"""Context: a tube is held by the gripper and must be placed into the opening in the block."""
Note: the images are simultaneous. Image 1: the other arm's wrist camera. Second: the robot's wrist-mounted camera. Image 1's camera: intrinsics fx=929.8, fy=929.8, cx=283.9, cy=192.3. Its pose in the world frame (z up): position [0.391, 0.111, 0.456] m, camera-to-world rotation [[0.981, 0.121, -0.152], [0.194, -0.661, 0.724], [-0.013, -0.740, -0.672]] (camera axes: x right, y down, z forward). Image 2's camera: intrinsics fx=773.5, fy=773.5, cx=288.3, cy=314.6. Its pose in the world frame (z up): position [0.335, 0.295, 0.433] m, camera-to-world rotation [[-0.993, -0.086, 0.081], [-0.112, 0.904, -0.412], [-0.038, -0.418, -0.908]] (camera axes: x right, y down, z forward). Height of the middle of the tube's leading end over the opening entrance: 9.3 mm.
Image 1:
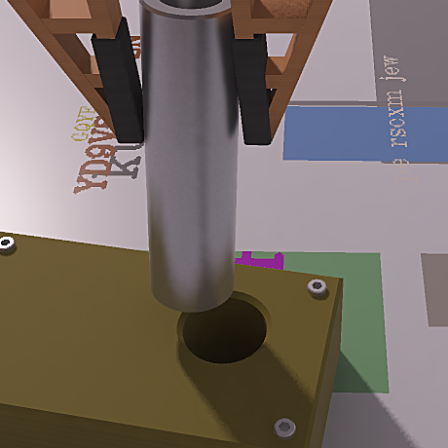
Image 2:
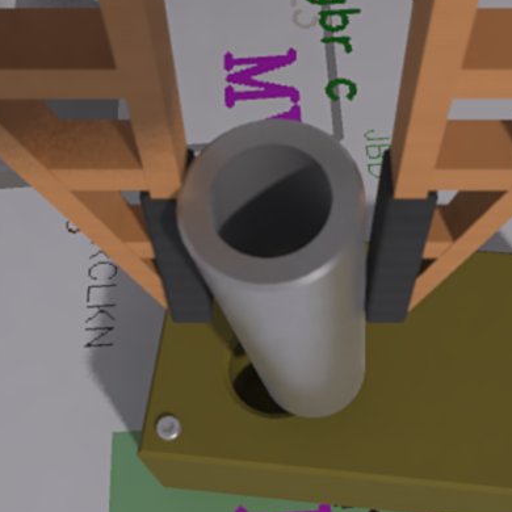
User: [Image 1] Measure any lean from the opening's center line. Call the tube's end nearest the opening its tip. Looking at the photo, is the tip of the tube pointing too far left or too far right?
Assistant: It's pointing too far left.
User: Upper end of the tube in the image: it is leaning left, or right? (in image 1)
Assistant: right
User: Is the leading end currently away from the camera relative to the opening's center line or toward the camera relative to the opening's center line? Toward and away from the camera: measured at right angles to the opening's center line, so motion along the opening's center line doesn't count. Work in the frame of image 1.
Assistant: Away
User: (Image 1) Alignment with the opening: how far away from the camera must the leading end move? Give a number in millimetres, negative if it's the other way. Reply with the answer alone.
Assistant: -5
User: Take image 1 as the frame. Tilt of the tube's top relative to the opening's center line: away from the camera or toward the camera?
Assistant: Away
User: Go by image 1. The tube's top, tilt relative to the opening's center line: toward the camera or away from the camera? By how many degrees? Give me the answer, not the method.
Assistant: Away, 6.4°
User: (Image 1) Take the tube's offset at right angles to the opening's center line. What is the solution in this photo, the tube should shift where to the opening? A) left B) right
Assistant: B
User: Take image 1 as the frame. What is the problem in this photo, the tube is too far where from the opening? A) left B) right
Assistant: A
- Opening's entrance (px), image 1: (224, 326)
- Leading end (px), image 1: (192, 283)
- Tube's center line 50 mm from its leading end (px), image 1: (191, 87)
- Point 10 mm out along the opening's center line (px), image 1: (221, 296)
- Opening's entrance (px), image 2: (276, 365)
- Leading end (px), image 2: (313, 366)
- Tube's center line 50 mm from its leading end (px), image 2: (287, 269)
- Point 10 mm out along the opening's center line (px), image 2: (273, 345)
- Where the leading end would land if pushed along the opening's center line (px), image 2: (313, 384)
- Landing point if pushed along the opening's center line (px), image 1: (195, 311)
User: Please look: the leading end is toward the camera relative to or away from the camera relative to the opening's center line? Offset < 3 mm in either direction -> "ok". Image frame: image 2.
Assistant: Toward
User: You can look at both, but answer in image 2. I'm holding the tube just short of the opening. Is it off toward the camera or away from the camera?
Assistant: It's off toward the camera.
